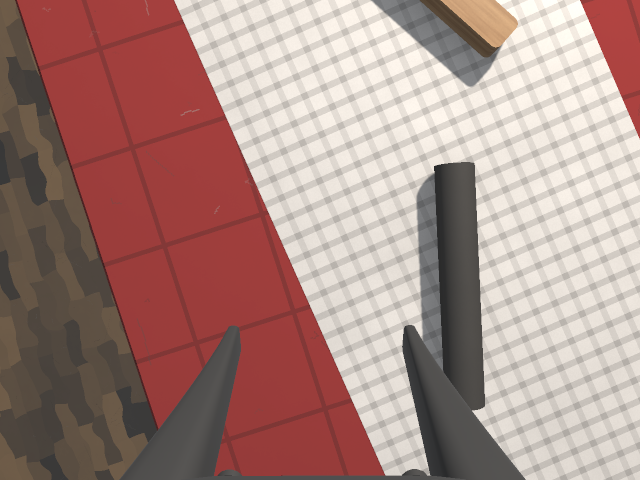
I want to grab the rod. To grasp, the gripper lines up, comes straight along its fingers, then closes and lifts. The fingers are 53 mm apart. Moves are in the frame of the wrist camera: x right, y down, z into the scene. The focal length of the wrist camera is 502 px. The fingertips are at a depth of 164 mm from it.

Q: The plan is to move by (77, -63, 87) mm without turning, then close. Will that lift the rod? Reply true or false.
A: false
